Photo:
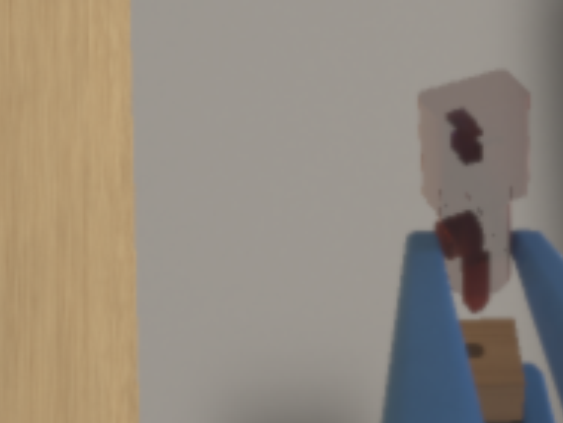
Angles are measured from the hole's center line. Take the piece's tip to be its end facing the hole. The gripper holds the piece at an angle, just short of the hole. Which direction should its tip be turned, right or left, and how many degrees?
Left, 3 degrees

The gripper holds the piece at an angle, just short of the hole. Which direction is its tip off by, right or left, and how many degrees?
Right, 3 degrees

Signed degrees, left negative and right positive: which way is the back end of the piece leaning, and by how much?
-3°
